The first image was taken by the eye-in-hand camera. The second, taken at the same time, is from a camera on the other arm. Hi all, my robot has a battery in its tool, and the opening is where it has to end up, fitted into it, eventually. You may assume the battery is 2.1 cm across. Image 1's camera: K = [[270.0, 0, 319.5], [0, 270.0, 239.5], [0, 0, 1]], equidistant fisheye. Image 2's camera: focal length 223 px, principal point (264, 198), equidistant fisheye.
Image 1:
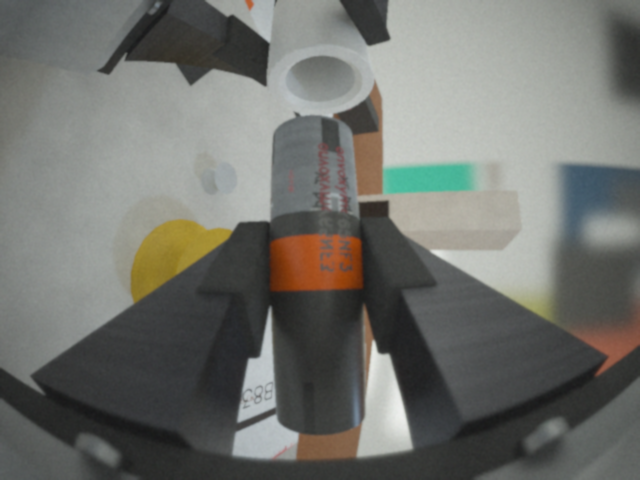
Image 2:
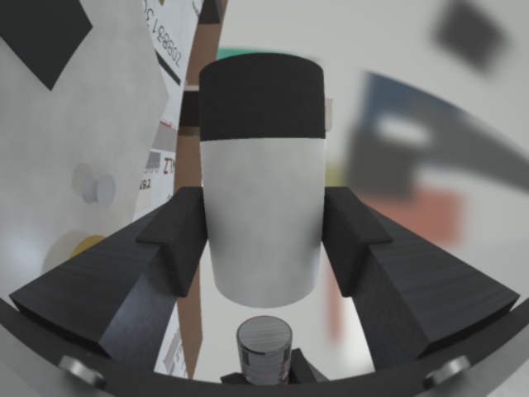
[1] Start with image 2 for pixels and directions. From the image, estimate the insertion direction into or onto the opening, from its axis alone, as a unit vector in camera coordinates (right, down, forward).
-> [-0.02, -0.97, -0.25]
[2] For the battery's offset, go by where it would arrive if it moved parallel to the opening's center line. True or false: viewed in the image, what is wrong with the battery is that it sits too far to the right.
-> False
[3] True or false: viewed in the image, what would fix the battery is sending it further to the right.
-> True
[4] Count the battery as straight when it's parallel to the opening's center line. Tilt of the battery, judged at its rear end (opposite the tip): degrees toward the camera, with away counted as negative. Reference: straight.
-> 2°
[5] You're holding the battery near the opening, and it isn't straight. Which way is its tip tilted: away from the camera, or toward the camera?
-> away
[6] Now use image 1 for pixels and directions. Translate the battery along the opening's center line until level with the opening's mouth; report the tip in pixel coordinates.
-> (309, 75)
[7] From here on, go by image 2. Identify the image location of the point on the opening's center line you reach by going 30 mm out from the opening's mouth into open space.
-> (267, 332)
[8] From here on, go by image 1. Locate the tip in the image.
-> (312, 137)
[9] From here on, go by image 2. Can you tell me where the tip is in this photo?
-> (264, 333)
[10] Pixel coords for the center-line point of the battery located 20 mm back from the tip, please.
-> (265, 362)
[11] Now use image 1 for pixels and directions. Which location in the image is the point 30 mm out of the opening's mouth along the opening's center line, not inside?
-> (326, 165)
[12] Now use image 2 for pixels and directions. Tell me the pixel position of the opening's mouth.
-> (265, 274)
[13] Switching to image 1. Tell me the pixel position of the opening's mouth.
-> (320, 85)
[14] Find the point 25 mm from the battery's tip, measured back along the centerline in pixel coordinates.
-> (314, 228)
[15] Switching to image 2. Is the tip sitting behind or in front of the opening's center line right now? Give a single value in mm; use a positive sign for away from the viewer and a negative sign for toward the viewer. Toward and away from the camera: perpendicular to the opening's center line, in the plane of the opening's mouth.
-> -5.7
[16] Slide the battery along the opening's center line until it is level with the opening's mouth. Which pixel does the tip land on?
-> (262, 284)
